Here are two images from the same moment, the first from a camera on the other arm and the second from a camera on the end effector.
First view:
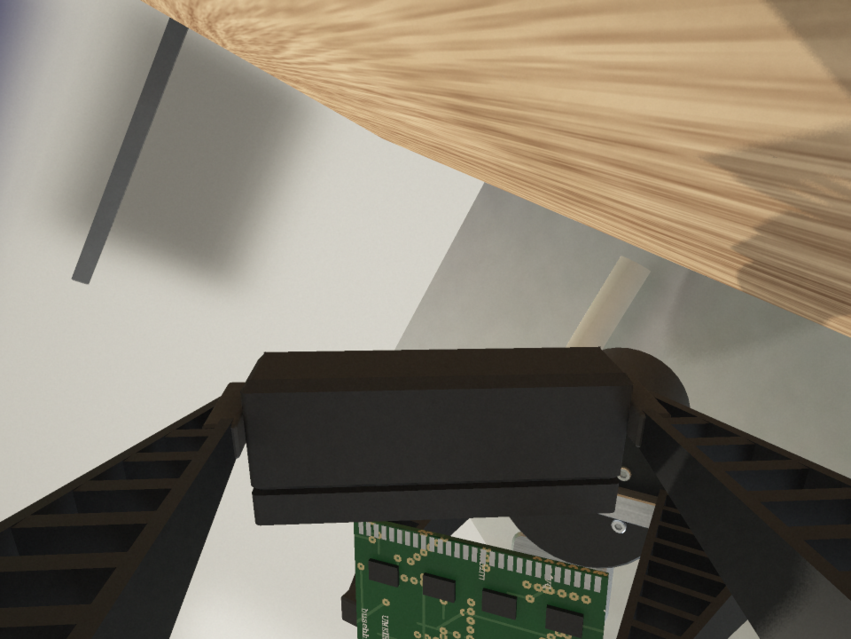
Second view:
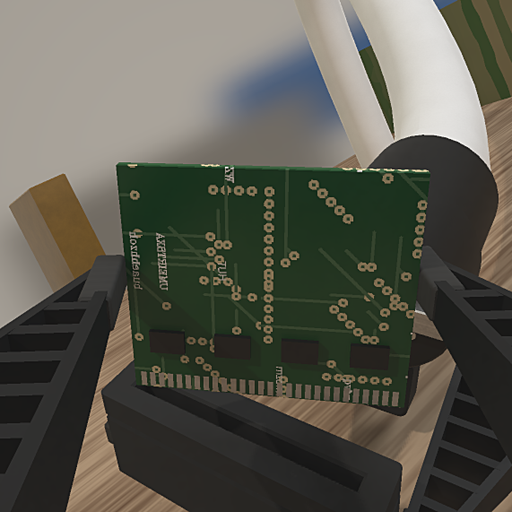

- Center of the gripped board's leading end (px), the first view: (471, 542)
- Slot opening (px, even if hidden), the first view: (435, 493)
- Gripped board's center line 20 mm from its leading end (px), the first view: (469, 619)
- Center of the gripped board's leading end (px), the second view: (265, 394)
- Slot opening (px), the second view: (236, 424)
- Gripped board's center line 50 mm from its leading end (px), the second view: (267, 176)
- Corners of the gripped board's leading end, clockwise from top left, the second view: (142, 381), (398, 402), (399, 408), (140, 385)
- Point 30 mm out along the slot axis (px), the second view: (225, 321)
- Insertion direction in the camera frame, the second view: [0.08, 0.90, 0.42]
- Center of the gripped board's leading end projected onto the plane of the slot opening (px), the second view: (268, 434)
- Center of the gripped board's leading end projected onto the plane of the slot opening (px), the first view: (473, 495)
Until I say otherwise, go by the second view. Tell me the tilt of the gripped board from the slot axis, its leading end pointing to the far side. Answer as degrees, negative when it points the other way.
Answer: -4.9
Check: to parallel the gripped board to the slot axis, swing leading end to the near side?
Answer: No
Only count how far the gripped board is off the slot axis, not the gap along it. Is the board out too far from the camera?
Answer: No
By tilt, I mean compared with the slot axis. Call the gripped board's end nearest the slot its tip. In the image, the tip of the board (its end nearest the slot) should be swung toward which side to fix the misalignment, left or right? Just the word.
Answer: right
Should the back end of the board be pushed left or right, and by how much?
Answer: Left, 3.6°
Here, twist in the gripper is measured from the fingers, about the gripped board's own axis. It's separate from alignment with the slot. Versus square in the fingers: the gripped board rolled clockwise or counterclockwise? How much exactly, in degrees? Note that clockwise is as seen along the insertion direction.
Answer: Clockwise, 9.8 degrees
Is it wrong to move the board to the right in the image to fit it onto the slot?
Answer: Yes
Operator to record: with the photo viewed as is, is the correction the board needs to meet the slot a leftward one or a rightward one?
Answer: Leftward
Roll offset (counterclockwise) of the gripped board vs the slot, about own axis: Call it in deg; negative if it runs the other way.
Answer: 24.7
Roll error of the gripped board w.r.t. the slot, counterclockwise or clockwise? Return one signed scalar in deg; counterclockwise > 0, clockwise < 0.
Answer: 24.7
